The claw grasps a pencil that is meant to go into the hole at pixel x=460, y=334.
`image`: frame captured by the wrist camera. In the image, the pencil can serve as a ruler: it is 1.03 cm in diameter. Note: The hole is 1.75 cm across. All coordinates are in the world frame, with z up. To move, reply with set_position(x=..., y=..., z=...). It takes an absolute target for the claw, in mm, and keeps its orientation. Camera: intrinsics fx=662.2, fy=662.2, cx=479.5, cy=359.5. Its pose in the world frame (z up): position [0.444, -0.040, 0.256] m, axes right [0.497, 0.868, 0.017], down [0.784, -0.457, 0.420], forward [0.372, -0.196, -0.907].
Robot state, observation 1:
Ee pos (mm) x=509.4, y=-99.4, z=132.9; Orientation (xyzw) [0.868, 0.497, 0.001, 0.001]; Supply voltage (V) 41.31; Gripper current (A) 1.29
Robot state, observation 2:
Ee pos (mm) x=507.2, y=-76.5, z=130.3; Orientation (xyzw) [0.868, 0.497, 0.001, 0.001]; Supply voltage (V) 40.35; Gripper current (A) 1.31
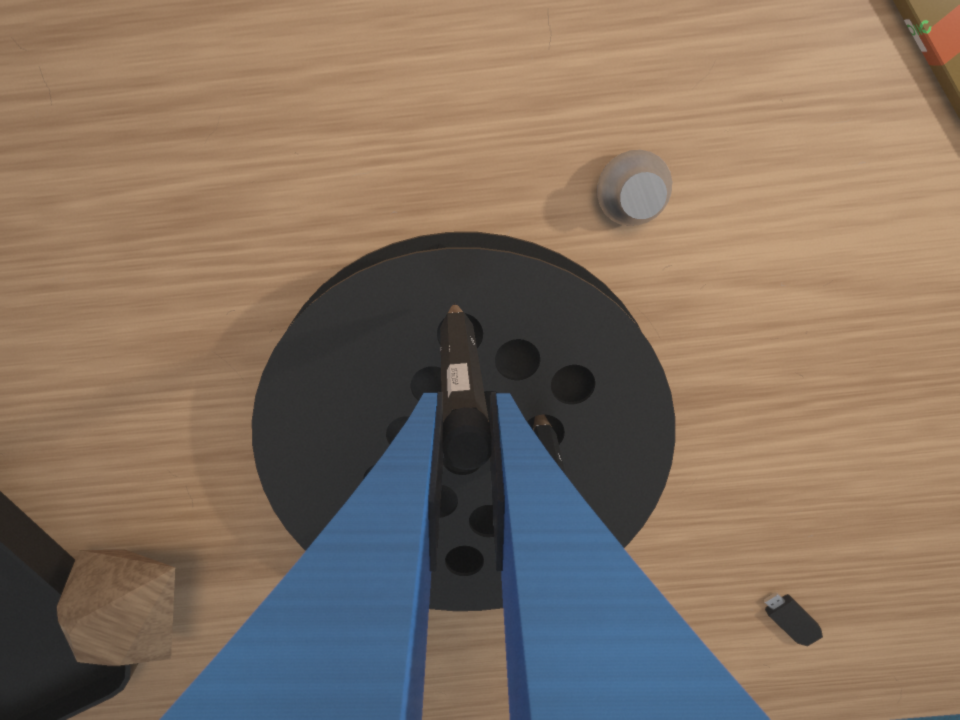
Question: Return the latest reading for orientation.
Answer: [0.868, 0.497, 0.001, 0.001]
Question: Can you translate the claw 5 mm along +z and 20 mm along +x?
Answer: set_position(x=527.2, y=-76.5, z=135.3)
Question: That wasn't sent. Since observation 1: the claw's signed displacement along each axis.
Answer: x=-2.2, y=22.9, z=-2.6
